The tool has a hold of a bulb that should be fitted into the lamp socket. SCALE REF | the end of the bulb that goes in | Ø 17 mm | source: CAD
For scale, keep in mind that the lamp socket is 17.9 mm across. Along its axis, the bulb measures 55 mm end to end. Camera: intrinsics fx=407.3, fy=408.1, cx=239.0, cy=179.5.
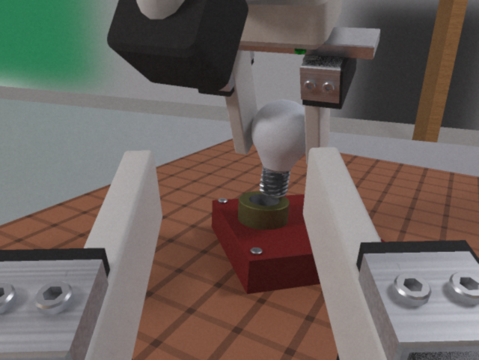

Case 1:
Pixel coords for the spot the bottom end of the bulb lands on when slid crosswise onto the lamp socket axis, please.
(264, 194)
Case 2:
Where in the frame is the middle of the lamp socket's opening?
(264, 199)
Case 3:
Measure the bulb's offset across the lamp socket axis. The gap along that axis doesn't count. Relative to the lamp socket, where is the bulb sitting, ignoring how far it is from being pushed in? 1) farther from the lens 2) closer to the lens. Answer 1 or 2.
1
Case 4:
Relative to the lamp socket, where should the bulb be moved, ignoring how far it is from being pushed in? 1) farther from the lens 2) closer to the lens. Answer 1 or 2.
2
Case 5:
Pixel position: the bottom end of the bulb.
(272, 191)
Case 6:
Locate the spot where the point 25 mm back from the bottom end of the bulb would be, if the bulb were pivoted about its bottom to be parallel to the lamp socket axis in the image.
(276, 151)
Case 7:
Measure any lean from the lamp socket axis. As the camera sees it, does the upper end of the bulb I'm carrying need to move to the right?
No
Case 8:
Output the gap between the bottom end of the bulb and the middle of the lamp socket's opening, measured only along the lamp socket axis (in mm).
3.2
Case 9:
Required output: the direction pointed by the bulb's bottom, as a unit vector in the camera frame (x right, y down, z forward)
[-0.11, 0.91, 0.40]
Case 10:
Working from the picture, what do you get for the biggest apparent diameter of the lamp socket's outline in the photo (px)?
31
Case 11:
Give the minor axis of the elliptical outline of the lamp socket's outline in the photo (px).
11
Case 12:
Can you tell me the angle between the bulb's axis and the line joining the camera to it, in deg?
65
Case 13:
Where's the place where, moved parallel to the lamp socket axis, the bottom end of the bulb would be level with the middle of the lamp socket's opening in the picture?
(272, 196)
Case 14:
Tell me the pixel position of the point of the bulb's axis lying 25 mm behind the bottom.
(279, 152)
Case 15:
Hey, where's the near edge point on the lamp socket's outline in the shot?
(263, 205)
